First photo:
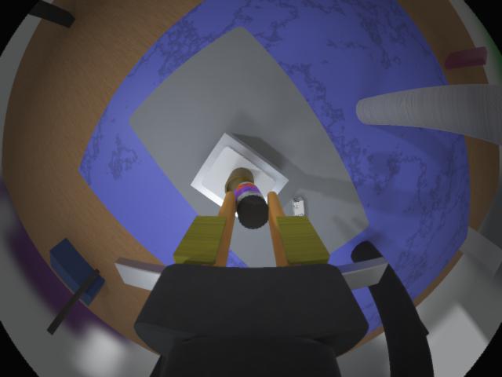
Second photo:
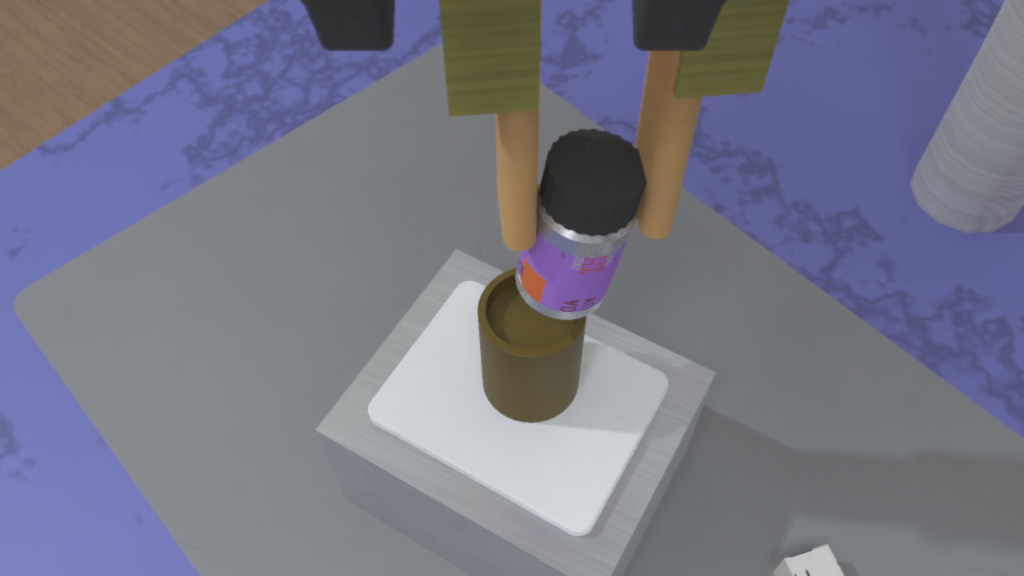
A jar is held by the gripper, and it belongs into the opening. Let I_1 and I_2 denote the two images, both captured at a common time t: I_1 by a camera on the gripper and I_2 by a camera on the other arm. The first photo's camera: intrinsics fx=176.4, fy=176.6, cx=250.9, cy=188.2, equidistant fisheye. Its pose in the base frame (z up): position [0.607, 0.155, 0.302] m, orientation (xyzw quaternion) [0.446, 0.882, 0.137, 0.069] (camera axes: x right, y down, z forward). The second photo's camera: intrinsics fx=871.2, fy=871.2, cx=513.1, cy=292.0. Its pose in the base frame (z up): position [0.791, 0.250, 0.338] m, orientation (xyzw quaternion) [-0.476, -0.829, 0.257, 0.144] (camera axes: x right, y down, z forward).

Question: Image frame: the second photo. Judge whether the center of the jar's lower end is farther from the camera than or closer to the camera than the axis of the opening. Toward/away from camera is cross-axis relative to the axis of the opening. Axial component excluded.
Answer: farther

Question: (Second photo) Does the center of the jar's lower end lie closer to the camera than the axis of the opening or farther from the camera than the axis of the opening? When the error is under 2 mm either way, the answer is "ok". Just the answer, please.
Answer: ok

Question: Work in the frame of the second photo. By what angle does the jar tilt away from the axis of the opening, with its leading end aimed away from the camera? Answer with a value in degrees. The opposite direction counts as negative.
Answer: -1.4

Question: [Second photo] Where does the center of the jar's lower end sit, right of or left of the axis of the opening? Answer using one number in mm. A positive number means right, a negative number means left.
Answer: 8

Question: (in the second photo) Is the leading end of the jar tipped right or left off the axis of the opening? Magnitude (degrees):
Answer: 8.4 degrees left

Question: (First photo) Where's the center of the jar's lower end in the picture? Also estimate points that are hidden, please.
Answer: (246, 193)

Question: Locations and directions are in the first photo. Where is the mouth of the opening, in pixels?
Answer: (239, 189)

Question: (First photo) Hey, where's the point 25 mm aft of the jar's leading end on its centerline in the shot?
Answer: (249, 202)

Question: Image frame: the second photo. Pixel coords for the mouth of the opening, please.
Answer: (532, 309)

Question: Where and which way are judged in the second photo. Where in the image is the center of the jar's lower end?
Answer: (559, 284)

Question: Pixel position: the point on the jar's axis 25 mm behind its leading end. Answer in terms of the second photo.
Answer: (577, 231)

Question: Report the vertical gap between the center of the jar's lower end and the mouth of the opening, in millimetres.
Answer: 13

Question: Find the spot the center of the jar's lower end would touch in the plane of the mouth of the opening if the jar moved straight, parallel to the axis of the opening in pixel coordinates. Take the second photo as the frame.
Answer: (558, 308)

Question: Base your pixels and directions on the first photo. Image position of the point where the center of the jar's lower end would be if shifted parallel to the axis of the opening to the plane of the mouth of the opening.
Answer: (246, 190)
